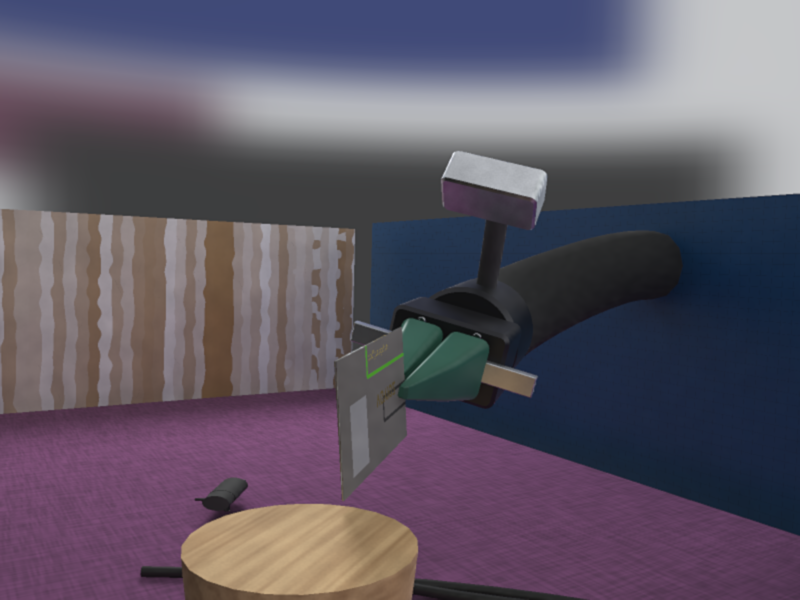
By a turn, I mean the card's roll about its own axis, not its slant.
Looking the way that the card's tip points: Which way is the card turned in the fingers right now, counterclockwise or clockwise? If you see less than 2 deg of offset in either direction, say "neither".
Clockwise

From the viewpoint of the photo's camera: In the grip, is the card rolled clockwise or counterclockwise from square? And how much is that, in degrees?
Counterclockwise, 16 deg
